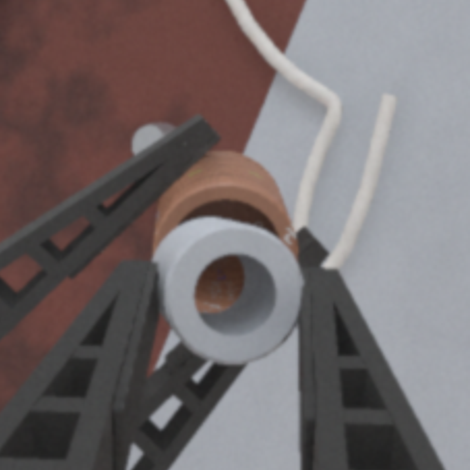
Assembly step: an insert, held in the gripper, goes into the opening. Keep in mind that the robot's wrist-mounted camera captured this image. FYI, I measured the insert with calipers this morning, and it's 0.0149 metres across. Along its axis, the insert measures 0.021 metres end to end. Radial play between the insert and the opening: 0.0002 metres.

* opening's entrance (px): (225, 254)
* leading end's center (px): (209, 277)
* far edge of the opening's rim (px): (230, 307)
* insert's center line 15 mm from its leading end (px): (226, 289)
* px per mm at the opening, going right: 7.4
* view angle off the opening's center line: 16.0 degrees
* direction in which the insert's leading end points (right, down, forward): [-0.18, -0.06, 0.98]
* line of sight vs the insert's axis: 8.6 degrees
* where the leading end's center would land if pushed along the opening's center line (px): (208, 248)
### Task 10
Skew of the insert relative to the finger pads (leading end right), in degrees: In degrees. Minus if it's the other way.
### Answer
-10.2
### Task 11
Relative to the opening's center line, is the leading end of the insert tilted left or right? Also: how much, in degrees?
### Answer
7.2 degrees left
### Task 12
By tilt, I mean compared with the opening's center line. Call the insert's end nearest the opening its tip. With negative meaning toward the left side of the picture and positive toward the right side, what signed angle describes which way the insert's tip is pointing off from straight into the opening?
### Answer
-7.2°
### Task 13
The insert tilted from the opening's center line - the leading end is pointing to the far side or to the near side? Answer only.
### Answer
far side
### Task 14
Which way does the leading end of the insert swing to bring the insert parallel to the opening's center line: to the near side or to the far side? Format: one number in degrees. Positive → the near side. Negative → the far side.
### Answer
11.6
